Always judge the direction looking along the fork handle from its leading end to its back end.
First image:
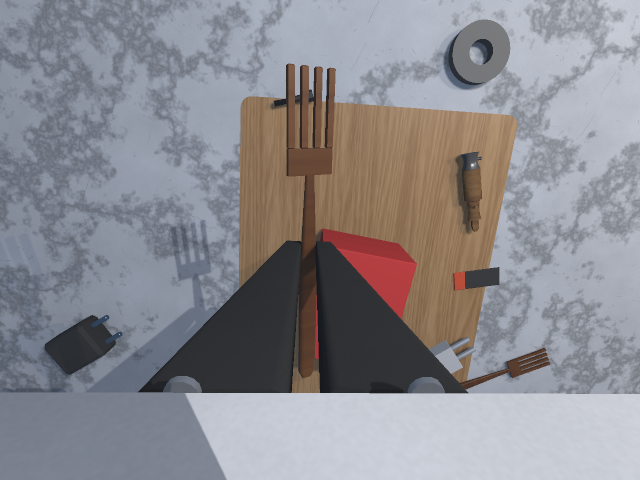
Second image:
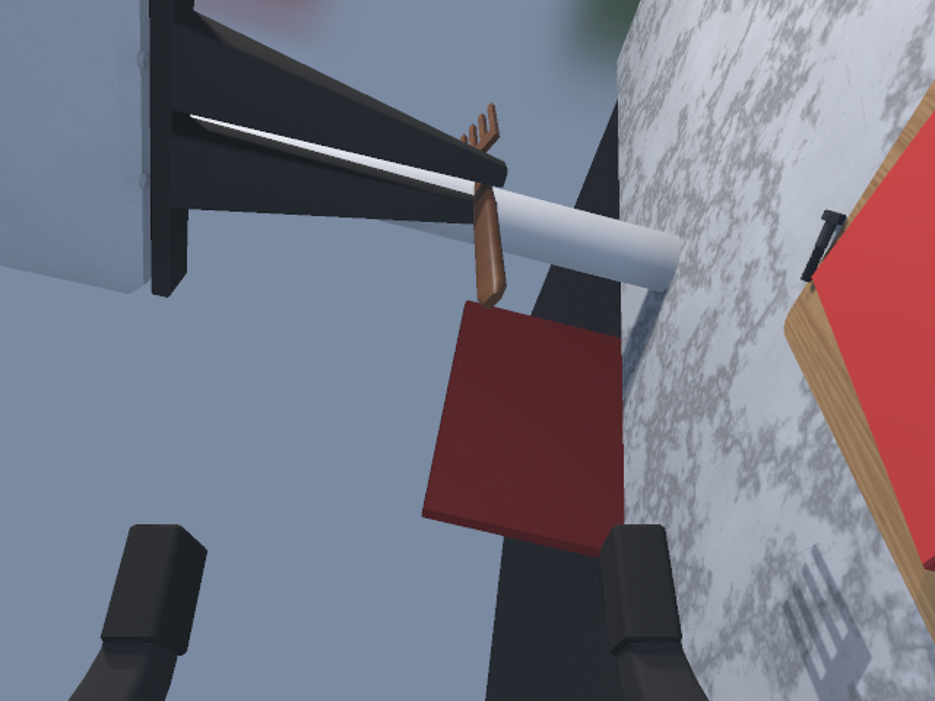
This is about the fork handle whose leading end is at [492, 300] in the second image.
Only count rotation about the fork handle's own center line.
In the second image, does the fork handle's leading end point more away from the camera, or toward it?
Toward
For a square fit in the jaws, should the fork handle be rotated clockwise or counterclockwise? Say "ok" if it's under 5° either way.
Counterclockwise
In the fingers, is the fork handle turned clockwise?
Yes
